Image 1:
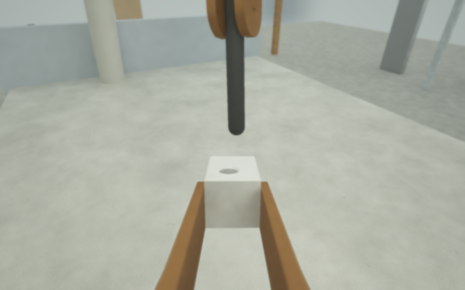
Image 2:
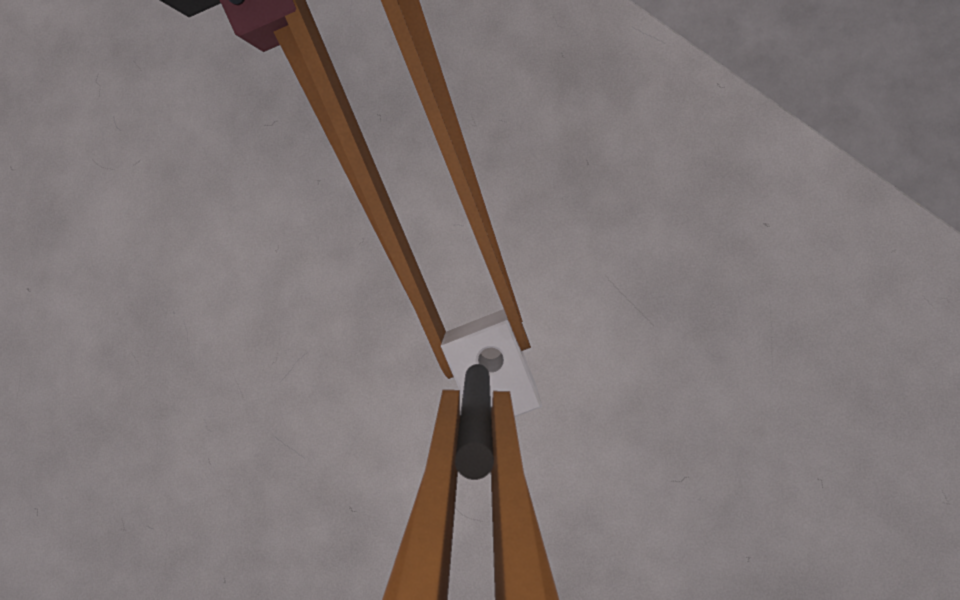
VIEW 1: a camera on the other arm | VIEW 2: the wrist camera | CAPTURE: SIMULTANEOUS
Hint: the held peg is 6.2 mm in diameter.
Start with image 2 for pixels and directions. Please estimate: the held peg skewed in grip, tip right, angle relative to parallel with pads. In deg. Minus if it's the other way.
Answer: 0

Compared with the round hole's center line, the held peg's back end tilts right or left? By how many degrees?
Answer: Right, 1°

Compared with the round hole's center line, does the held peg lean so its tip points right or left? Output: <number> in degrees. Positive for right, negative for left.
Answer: -1

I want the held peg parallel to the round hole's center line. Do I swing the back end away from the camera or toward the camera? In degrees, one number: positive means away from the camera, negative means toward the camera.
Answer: 2

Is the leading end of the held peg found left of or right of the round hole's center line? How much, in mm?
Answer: Left, 3.5 mm

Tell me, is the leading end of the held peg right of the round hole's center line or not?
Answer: No
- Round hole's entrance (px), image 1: (228, 170)
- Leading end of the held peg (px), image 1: (236, 135)
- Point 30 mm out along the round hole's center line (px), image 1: (228, 90)
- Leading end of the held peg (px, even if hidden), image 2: (477, 373)
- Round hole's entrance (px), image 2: (490, 360)
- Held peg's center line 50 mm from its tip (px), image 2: (474, 449)
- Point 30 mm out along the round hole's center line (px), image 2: (491, 395)
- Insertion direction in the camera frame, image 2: [0.02, -0.16, 0.99]
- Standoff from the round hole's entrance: 14.2 mm
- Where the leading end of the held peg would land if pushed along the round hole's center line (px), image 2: (478, 358)
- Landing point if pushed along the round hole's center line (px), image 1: (236, 171)

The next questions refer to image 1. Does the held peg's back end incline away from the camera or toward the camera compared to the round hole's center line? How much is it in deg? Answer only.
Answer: Toward, 1°

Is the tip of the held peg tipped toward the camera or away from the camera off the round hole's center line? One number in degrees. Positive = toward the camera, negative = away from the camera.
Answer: -1
